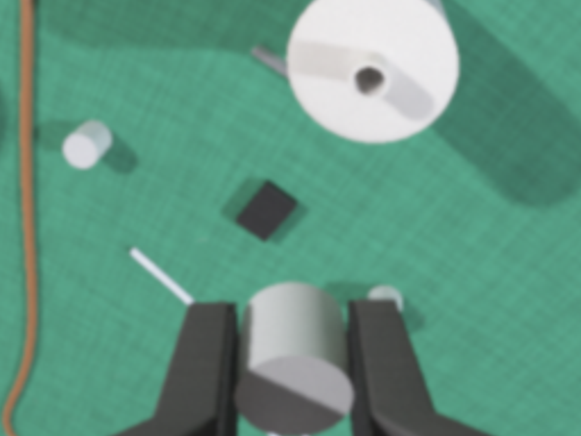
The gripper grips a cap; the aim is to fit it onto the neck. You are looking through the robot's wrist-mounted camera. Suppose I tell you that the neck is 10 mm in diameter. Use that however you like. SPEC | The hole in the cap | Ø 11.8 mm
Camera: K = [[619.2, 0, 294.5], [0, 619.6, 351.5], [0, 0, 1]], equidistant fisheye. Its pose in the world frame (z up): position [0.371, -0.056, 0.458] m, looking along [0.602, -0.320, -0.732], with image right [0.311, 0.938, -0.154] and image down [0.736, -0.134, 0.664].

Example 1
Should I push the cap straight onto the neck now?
No. Swing the cap's rear end 9° to the left and 2° away from the viewer, pivoting on its leading end. Shift the cap 4.4 mm to the right and 19.0 mm toward the viewer. Then slide it straight on.
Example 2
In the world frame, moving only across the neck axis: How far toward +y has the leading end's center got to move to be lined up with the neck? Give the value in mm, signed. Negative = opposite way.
+12.6
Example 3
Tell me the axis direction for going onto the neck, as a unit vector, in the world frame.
[0.00, 0.00, -1.00]
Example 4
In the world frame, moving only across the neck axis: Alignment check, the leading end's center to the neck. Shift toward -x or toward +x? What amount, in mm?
-x, 14.9 mm
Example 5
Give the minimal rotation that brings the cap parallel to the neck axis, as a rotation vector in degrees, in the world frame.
[9, -2, 0]
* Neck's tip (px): (369, 81)
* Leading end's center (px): (292, 323)
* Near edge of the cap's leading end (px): (300, 282)
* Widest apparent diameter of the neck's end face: 41 px
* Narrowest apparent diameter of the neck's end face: 37 px
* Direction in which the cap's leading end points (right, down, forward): [-0.01, -0.66, 0.75]
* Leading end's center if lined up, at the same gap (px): (342, 231)
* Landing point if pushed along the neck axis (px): (337, 145)
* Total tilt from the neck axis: 10°
